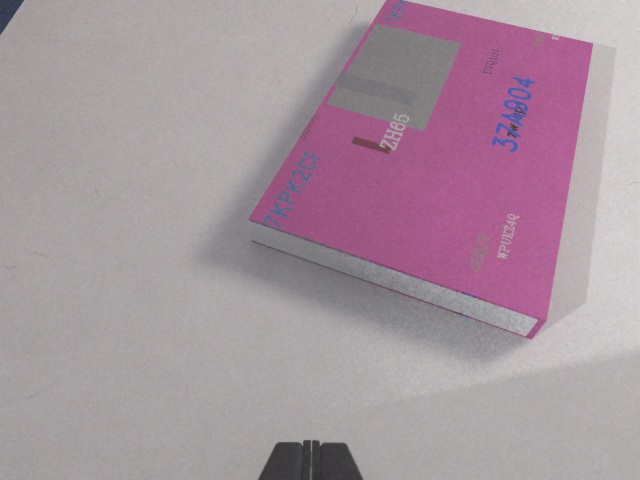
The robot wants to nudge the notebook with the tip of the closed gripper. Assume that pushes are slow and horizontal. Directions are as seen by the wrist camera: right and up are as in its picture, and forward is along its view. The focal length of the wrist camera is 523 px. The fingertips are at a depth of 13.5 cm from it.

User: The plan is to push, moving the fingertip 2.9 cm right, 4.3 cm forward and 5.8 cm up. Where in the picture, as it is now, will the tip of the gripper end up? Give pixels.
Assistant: (399, 240)

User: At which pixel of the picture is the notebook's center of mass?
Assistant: (443, 130)

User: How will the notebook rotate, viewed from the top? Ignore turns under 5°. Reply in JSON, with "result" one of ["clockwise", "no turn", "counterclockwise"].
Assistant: {"result": "no turn"}

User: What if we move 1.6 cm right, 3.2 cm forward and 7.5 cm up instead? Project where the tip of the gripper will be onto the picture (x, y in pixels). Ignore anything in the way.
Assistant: (363, 187)

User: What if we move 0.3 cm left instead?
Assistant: (300, 465)
